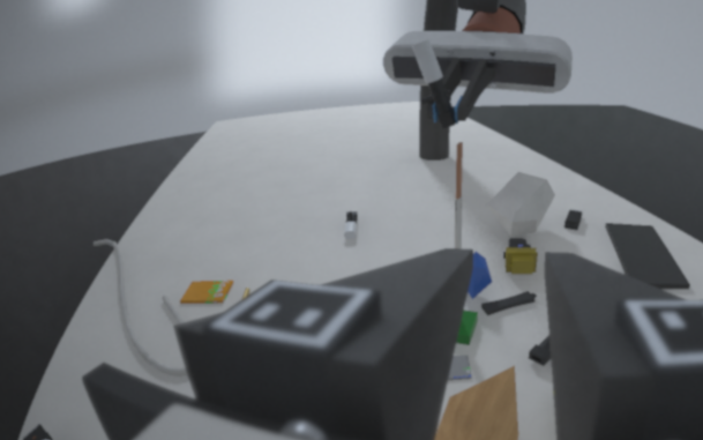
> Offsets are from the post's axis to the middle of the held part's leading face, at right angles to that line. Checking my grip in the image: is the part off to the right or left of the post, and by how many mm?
Left, 6.0 mm
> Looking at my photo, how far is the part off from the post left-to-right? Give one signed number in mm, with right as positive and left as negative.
-6.0 mm
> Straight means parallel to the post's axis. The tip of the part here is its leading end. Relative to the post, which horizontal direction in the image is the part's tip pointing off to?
Right
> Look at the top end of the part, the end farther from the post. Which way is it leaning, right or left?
Left
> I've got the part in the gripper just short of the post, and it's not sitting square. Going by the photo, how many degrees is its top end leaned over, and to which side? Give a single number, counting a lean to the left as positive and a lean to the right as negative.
22°
